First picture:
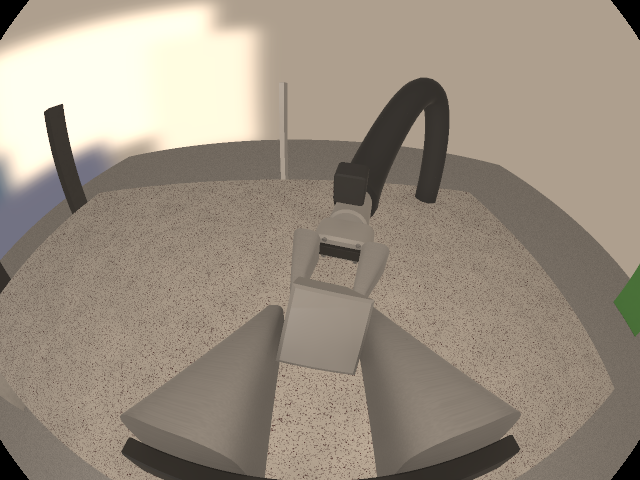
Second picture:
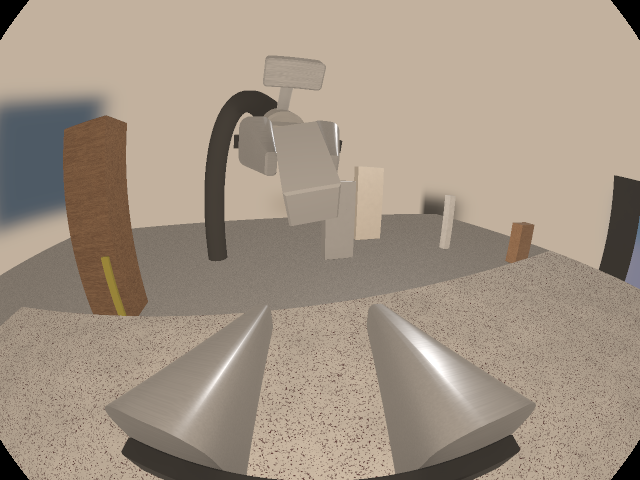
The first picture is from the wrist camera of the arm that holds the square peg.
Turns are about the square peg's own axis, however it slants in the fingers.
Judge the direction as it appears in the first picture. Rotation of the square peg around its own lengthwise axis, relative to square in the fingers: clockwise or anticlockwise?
Clockwise

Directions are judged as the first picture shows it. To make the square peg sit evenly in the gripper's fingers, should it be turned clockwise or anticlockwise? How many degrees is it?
13.2 degrees anticlockwise
